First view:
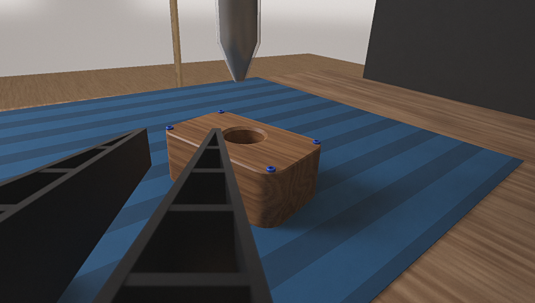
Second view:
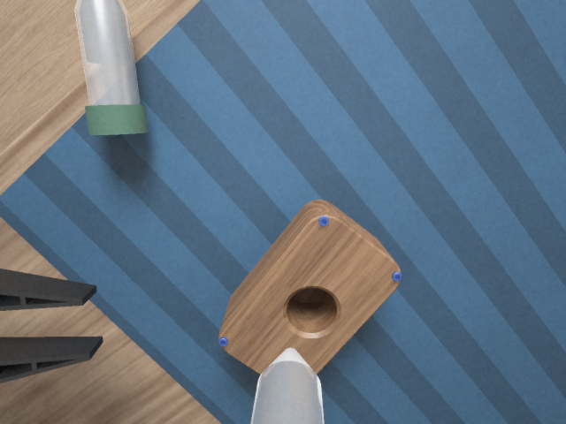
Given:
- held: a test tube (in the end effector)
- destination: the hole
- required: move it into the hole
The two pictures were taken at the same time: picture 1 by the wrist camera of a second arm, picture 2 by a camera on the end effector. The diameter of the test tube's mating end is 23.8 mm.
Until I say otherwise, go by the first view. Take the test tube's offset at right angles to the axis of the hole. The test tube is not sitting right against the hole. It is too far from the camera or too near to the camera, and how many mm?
Too near to the camera, by 12 mm.

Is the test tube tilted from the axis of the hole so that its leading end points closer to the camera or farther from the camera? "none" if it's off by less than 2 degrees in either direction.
farther

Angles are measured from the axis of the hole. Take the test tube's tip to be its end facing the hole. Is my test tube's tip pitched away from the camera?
Yes.

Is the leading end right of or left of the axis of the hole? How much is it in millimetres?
left, 3 mm

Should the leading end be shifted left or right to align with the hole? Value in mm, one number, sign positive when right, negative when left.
3

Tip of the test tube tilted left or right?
Right

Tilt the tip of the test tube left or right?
Left
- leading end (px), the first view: x=239, y=81
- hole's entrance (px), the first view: x=244, y=134
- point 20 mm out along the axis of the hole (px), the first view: x=244, y=105
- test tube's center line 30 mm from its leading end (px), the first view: x=238, y=25
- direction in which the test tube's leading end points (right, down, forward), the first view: [-0.02, 0.88, 0.47]
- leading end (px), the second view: x=290, y=353
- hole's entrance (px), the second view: x=312, y=312
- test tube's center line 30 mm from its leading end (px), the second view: x=288, y=406
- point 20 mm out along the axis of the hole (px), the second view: x=315, y=334
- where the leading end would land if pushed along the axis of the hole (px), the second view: x=289, y=308
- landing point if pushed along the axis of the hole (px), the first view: x=239, y=141
